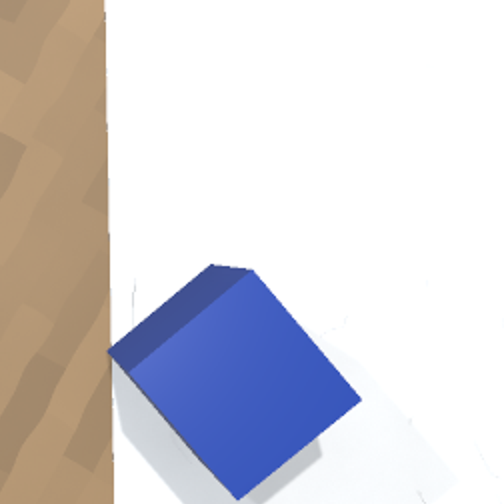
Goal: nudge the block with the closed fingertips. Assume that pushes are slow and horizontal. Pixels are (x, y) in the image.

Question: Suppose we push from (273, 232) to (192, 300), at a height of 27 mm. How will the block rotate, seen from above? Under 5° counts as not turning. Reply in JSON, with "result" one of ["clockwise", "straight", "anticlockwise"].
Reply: {"result": "anticlockwise"}
